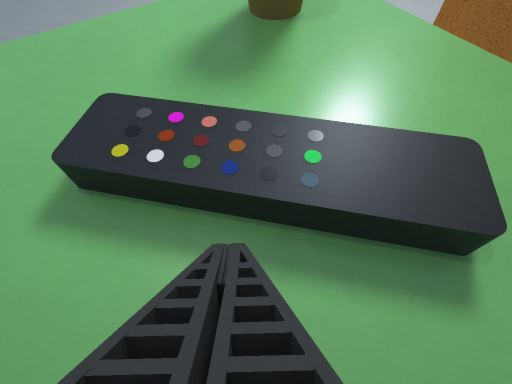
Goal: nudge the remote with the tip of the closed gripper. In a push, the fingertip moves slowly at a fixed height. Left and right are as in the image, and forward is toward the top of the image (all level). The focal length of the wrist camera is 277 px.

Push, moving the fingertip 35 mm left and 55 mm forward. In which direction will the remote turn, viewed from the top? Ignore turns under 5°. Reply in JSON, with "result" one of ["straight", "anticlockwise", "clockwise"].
{"result": "clockwise"}

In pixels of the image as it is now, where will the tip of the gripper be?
(159, 144)

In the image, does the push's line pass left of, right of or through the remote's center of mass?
Left of it
